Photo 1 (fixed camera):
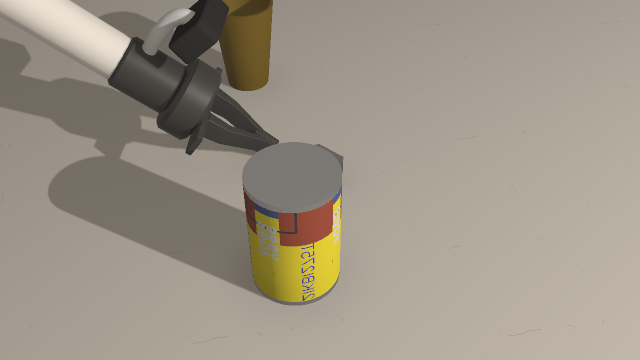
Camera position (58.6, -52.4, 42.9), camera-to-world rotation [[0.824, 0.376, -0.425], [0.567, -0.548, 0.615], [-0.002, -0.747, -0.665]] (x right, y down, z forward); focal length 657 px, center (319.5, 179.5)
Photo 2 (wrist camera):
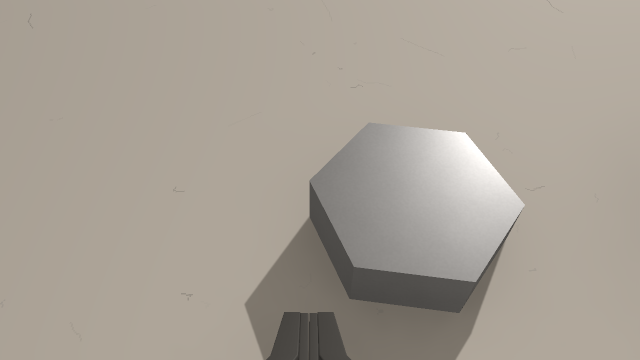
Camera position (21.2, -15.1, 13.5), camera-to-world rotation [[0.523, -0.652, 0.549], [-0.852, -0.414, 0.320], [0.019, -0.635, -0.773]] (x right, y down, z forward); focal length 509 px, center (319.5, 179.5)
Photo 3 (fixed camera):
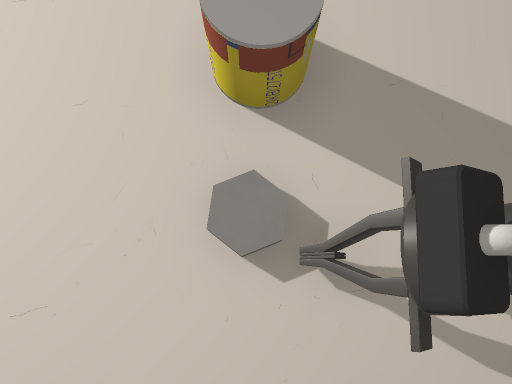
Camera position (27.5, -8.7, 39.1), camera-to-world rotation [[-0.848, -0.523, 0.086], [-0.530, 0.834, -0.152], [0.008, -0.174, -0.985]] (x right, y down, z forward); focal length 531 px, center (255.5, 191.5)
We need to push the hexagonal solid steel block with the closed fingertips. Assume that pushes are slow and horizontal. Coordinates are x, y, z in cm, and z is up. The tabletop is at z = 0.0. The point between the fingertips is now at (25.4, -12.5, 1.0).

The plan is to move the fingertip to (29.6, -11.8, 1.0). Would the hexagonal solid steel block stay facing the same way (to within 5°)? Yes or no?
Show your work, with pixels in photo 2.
The push goes from (308, 341) to (363, 213).
In photo 2, it goes mostly up.
The center of mass is at (410, 211).
The push's line passes left of the center of mass.
Pushing up, left of the center of mass, turns it clockwise.
Answer: No

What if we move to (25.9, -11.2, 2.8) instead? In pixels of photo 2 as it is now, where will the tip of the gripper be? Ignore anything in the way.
(275, 266)

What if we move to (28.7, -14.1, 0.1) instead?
(418, 287)
